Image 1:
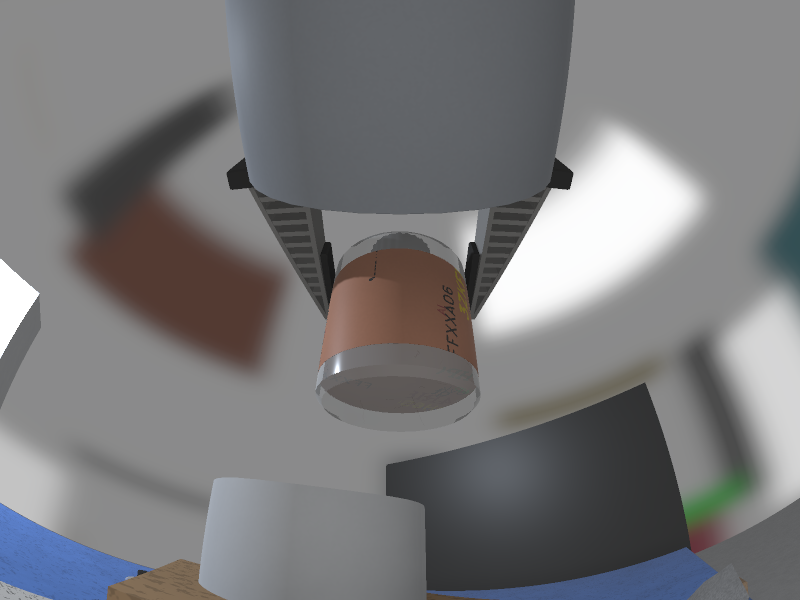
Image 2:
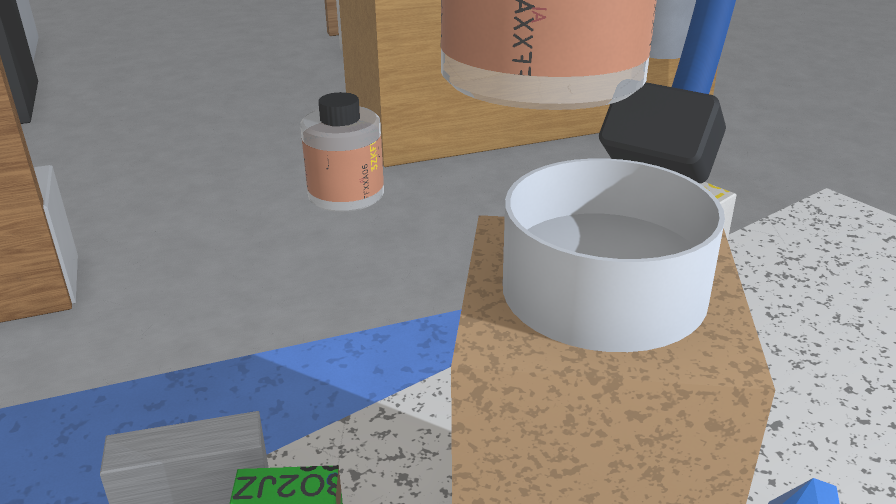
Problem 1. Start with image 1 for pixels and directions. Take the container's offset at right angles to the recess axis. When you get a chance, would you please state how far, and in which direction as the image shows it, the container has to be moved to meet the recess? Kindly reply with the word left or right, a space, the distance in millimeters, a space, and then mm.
left 20 mm

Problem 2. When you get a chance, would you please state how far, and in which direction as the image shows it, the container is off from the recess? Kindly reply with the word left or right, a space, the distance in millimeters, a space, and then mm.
right 20 mm

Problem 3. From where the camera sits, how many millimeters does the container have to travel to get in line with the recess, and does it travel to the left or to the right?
20 mm, to the left

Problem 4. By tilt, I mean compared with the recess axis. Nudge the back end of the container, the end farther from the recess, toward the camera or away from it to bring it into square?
Away from it

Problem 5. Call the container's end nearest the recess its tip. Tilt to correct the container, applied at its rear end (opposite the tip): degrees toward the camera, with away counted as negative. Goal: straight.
-3°

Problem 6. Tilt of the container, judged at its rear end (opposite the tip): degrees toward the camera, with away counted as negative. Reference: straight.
3°
